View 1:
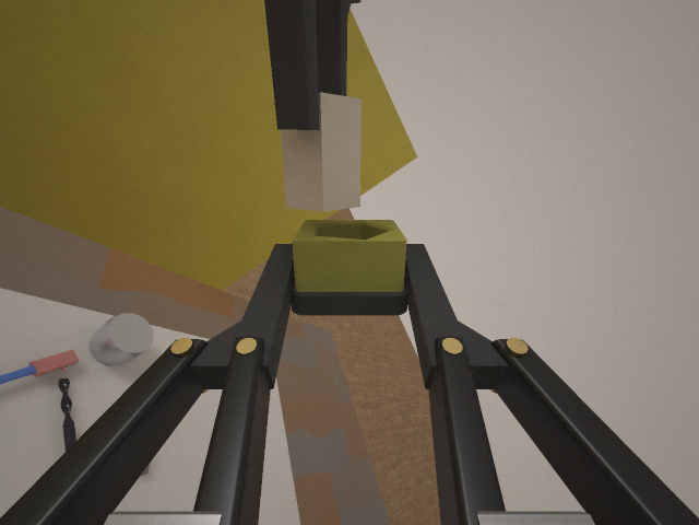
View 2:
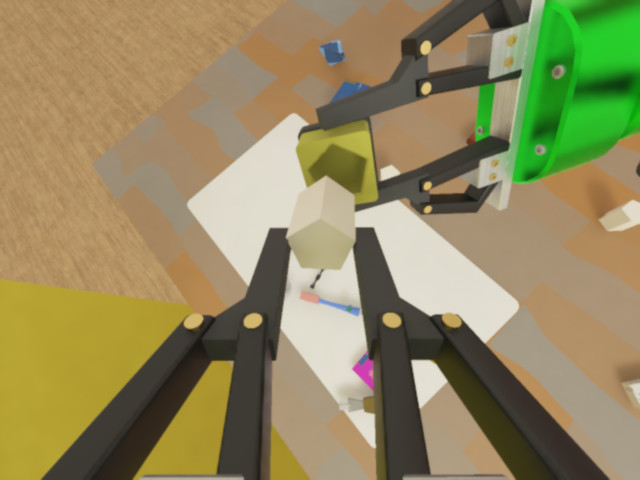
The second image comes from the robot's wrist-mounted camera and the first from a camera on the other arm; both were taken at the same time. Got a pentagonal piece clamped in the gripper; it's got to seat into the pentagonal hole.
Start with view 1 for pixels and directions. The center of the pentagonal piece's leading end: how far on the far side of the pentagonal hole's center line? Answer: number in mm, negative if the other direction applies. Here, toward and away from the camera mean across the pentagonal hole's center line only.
8
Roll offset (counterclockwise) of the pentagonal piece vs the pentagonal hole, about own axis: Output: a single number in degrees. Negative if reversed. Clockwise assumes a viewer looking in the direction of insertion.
-13
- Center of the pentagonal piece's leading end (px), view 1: [323, 205]
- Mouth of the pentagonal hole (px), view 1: [349, 228]
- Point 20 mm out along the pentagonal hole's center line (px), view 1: [349, 168]
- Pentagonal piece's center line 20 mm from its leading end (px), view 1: [321, 146]
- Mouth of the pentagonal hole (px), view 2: [338, 174]
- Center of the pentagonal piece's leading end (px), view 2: [326, 202]
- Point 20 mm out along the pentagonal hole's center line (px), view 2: [337, 195]
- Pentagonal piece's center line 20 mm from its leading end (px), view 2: [323, 226]
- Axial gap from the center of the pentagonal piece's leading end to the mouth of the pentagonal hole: 7 mm
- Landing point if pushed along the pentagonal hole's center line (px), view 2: [327, 195]
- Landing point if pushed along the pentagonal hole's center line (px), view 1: [323, 224]
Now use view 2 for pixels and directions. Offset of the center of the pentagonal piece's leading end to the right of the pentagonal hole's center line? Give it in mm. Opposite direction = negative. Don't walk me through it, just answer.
-5
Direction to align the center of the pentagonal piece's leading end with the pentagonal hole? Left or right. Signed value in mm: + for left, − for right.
-5
